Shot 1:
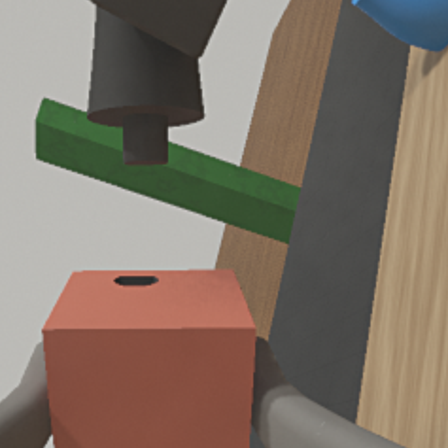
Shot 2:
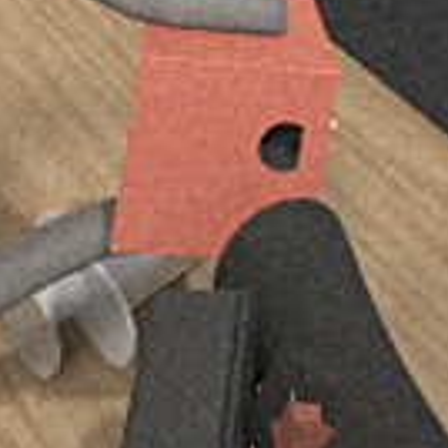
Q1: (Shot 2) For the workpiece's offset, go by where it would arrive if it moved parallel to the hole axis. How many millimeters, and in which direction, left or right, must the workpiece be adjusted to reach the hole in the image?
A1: 4 mm, right
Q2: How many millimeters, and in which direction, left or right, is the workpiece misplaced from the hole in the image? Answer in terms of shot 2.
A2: 4 mm, left
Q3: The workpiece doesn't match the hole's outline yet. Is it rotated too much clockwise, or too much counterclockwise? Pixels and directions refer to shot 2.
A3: It's rotated too much clockwise.
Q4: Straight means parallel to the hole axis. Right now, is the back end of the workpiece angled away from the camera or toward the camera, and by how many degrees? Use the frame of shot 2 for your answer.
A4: Away from the camera, 4 degrees
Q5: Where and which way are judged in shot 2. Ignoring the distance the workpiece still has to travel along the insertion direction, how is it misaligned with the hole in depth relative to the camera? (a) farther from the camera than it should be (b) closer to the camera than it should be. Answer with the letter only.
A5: a
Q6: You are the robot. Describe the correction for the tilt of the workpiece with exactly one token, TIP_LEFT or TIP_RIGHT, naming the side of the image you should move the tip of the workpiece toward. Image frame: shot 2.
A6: TIP_RIGHT
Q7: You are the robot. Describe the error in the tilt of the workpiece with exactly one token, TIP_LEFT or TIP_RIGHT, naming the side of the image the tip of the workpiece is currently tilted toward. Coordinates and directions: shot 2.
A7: TIP_LEFT
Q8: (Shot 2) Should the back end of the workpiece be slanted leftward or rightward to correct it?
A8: It should be slanted leftward.
